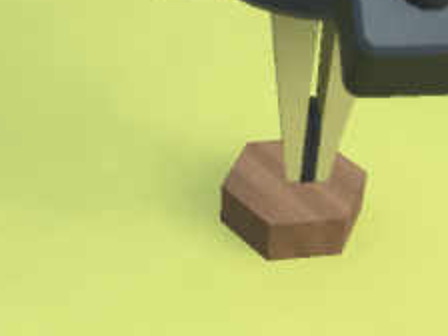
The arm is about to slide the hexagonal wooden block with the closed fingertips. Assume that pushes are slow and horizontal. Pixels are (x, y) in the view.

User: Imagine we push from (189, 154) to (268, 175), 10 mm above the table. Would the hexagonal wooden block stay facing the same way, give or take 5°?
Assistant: No

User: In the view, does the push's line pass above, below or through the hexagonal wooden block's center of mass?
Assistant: Above it

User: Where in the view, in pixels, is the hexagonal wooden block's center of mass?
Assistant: (293, 197)
